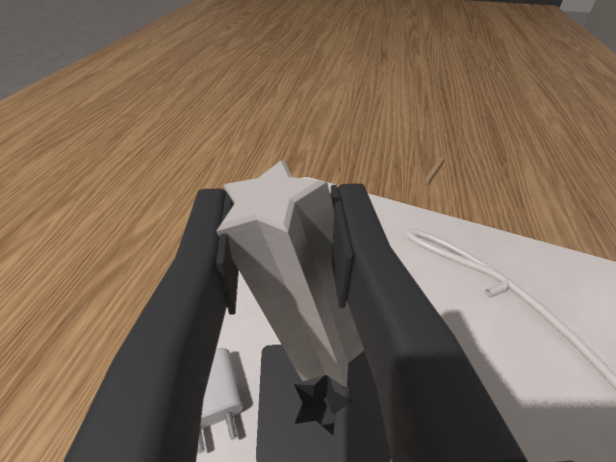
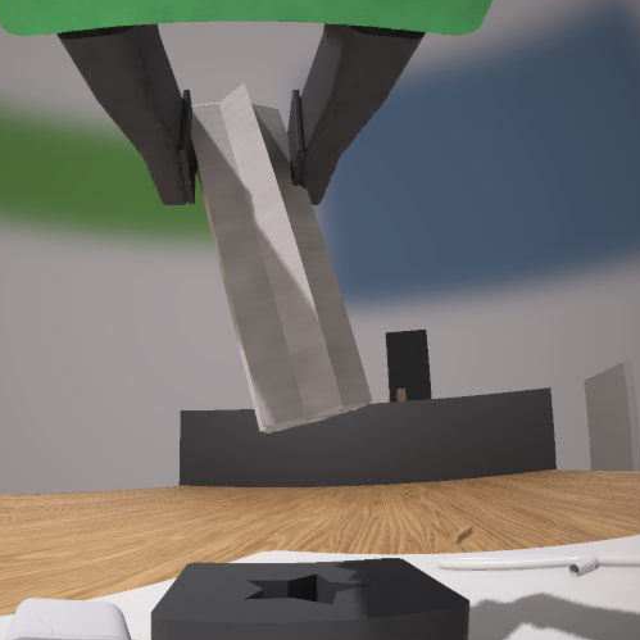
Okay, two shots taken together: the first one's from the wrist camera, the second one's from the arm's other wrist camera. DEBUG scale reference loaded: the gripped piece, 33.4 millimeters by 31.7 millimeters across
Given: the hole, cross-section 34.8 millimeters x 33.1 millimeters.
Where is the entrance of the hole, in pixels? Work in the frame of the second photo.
(302, 588)
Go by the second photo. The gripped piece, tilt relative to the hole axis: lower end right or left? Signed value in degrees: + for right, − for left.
13
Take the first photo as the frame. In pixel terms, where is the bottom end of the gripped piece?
(330, 356)
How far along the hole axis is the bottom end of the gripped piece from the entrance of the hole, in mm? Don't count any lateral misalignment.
45 mm
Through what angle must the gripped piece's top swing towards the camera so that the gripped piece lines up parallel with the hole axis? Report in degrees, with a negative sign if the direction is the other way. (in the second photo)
-2
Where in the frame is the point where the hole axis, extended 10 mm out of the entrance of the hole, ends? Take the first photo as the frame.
(321, 394)
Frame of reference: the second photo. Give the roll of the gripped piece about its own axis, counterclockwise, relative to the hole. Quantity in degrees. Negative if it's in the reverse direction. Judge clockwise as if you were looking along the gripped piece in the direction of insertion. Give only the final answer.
2
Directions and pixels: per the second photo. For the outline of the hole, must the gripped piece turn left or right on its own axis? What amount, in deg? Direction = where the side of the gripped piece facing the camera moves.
Left, 2°
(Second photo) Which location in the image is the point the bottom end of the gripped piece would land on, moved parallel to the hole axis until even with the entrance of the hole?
(313, 584)
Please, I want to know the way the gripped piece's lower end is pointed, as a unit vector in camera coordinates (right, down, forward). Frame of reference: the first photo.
[0.22, 0.69, 0.69]
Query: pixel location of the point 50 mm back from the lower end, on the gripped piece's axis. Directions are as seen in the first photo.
(307, 297)
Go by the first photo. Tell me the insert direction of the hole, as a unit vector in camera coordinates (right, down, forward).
[-0.01, 0.72, 0.69]
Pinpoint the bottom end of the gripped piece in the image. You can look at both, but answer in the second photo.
(313, 420)
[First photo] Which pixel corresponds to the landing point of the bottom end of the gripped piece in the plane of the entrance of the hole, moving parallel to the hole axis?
(326, 395)
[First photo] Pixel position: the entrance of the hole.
(320, 402)
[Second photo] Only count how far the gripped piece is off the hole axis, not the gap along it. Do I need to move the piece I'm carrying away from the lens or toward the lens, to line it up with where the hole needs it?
I need to move it toward the lens.
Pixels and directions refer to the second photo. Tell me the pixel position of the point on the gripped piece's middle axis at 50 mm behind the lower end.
(267, 253)
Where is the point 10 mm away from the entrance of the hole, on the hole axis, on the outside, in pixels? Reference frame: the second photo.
(302, 552)
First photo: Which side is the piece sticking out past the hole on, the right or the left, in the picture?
right
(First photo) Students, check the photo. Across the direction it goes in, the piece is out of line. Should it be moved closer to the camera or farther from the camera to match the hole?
Closer
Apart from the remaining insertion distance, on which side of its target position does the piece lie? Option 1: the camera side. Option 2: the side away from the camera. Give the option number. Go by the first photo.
2
